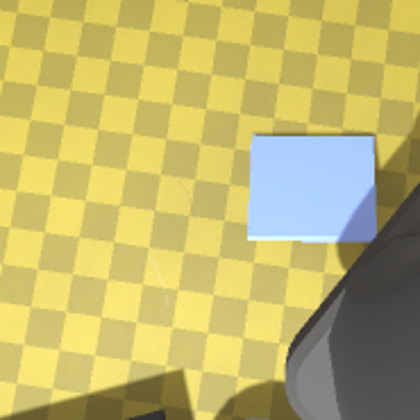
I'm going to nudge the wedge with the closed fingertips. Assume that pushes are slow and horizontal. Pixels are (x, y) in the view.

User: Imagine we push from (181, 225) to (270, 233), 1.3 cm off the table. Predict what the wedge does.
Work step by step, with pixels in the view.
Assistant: In the view, it goes mostly right.
The center of mass is at (312, 199).
The push's line passes below the center of mass.
Pushing right, below the center of mass, turns it counterclockwise.
Answer: It slides, and turns counterclockwise by about 15° (seen from above).
